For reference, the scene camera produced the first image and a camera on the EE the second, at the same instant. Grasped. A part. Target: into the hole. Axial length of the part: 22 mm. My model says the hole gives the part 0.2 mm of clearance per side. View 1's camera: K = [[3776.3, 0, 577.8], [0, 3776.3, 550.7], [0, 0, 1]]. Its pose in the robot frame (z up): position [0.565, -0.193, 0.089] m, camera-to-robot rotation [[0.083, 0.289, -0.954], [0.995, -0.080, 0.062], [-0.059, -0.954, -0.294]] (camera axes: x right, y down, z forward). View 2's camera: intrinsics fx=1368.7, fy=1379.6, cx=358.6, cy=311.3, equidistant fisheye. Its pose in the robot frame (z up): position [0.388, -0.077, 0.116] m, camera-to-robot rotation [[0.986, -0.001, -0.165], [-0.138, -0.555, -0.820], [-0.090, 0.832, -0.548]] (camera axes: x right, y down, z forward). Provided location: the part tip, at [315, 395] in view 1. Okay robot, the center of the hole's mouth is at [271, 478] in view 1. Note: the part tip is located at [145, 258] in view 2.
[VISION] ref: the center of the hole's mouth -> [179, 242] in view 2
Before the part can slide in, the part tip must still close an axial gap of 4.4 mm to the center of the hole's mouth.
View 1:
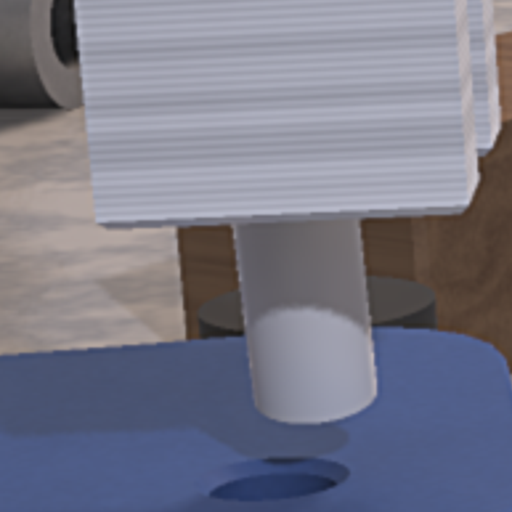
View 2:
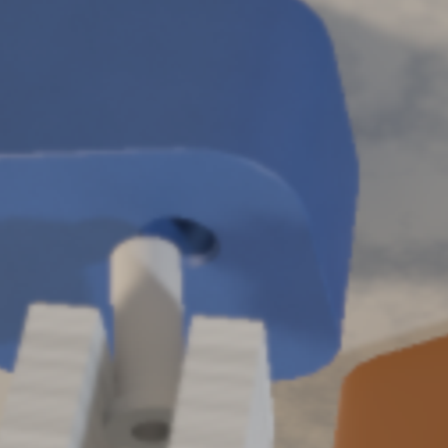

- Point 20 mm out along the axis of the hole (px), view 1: [244, 155]
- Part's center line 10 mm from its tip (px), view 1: [298, 246]
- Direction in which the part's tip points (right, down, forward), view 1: [0.07, 0.87, 0.48]
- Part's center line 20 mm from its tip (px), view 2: [152, 416]
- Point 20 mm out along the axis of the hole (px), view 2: [149, 394]
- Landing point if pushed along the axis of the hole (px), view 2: [152, 226]
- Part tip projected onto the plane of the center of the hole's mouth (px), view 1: [321, 464]
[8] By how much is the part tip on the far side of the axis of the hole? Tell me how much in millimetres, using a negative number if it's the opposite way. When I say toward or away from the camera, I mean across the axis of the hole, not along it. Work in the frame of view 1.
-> 2
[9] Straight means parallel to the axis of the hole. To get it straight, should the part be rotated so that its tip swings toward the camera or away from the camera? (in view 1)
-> Toward the camera
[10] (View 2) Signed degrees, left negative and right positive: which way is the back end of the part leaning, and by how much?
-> +12°
